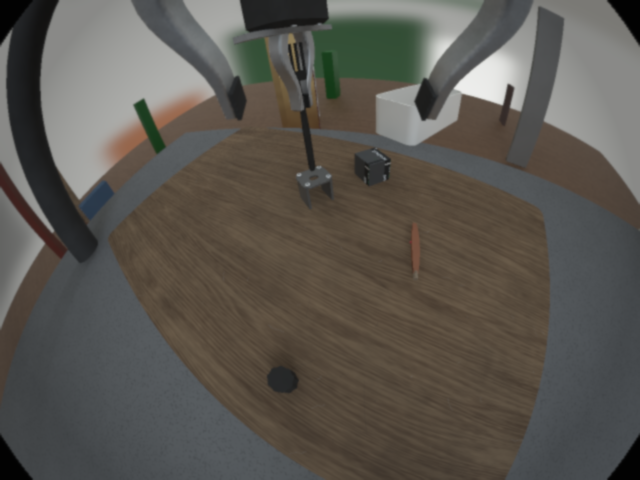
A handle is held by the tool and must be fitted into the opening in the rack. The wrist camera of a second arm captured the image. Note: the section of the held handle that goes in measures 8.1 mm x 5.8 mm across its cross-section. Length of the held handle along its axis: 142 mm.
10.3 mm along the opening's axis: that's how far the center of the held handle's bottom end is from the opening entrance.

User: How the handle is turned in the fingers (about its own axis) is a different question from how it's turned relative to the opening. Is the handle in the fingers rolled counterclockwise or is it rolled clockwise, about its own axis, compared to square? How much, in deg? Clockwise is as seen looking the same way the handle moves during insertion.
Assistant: Unclear from this view: somewhere between 38° clockwise and 21° counterclockwise. I'd look again from closer, or from another side.
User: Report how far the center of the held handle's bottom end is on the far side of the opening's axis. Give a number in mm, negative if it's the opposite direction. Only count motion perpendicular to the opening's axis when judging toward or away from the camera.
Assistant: +0.4
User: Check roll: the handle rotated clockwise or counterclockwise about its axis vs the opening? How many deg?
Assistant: Hard to tell from this view: probably between 27° clockwise and 33° counterclockwise. A closer look or another angle would help.
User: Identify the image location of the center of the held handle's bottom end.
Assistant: [312, 170]
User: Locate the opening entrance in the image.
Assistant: [313, 177]
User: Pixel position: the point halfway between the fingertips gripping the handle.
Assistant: [302, 108]
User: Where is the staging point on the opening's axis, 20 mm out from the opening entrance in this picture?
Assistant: [311, 163]
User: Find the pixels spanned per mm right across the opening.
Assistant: 0.9
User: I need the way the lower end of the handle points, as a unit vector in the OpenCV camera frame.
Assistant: [0.11, 0.63, 0.77]
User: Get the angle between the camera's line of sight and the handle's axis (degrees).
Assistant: 57
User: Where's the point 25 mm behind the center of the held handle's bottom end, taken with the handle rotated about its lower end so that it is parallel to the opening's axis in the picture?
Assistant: [309, 151]
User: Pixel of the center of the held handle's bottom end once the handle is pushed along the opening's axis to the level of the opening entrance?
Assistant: [313, 177]
